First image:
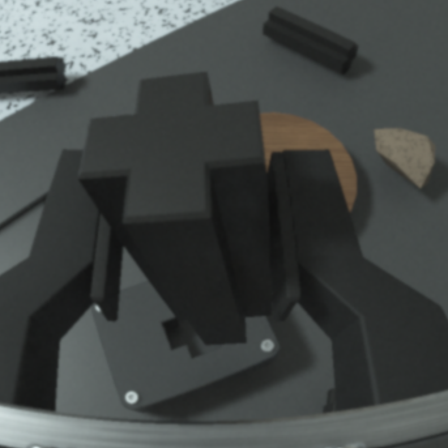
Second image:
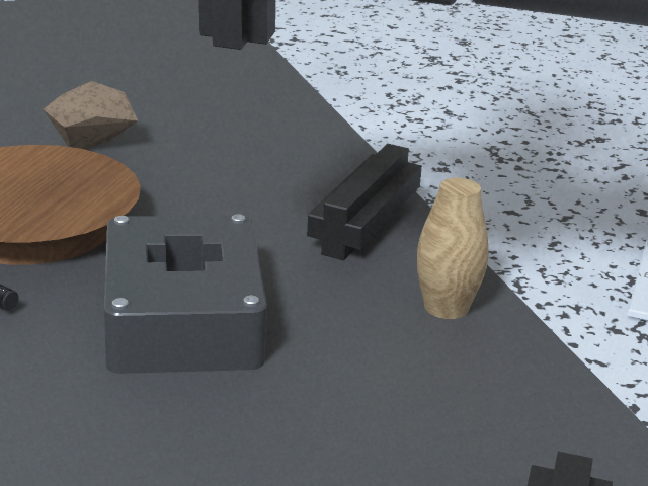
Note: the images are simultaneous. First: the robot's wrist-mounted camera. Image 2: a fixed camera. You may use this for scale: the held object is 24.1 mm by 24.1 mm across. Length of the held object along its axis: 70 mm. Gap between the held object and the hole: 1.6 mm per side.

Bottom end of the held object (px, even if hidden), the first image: (224, 300)
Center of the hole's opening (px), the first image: (195, 325)
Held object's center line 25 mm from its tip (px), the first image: (212, 266)
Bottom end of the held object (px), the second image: (237, 34)
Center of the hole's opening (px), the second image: (184, 252)
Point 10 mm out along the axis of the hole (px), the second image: (184, 228)
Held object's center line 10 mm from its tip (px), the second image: (237, 7)
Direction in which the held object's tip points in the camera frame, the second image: [-0.03, 0.84, 0.55]
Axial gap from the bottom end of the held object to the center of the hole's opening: 81.5 mm
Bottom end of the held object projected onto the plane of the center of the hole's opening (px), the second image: (233, 241)
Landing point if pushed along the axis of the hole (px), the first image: (227, 355)
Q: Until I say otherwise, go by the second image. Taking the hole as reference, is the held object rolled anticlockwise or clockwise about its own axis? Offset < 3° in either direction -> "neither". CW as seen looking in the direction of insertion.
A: Clockwise
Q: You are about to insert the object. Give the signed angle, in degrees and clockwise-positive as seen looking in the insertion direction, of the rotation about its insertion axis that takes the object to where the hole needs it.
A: -21°
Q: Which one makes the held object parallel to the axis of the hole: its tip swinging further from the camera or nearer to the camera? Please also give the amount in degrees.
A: 5° nearer
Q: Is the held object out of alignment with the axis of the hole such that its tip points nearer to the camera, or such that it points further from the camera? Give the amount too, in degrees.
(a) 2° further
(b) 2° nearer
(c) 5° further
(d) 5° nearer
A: c
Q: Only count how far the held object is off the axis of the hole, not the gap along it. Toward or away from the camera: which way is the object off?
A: Away from the camera
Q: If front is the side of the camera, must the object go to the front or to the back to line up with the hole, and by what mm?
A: To the front, 8.5 mm.
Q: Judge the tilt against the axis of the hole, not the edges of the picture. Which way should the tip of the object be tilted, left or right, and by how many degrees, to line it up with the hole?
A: Left, 2 degrees
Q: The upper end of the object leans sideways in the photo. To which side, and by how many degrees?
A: Left, 2°
